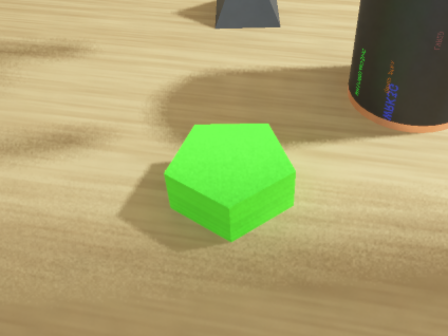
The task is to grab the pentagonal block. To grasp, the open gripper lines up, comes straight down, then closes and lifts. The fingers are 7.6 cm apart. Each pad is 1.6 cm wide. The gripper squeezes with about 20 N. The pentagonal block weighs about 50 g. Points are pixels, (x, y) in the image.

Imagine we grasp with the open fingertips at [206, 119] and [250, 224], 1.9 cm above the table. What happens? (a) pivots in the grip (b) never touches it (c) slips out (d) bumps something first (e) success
e
